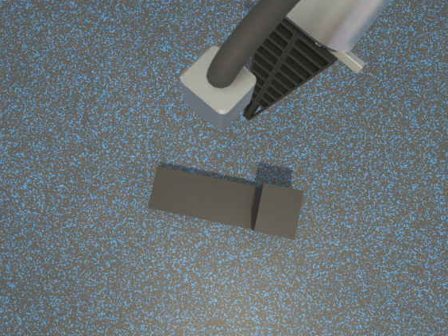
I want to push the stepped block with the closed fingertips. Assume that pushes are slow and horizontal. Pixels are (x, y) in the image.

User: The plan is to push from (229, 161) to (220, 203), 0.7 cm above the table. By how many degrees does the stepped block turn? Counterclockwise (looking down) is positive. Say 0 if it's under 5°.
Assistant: 25
